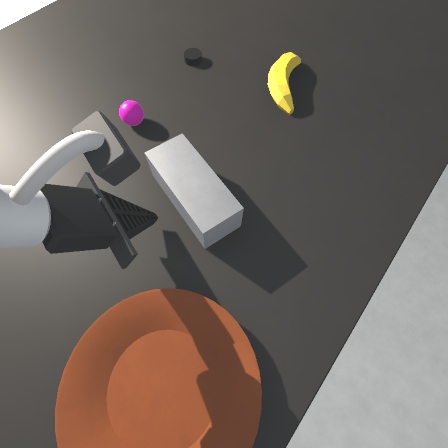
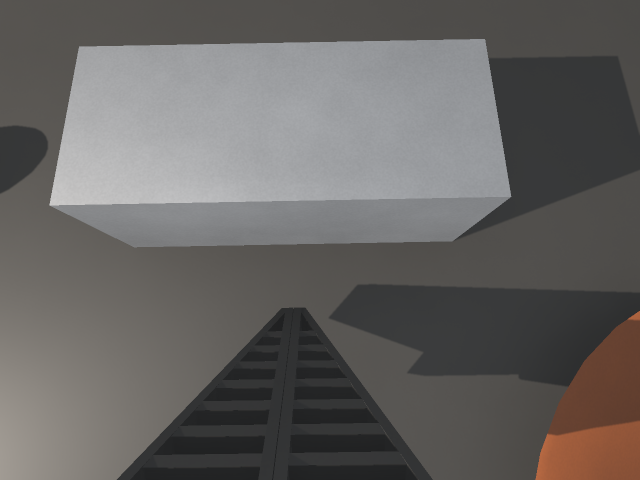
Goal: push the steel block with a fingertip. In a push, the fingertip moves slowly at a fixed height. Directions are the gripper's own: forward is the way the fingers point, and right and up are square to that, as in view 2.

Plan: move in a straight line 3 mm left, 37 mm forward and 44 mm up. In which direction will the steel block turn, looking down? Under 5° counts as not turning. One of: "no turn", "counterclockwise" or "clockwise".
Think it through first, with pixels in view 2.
The push goes from [294, 320] to [288, 176].
In view 2, it goes mostly up.
The center of mass is at [288, 155]. Projected to the push's height, it's at [290, 169].
The push's line passes through the center of mass.
Pushing up, through the center of mass, slides it with almost no turn.
Answer: no turn
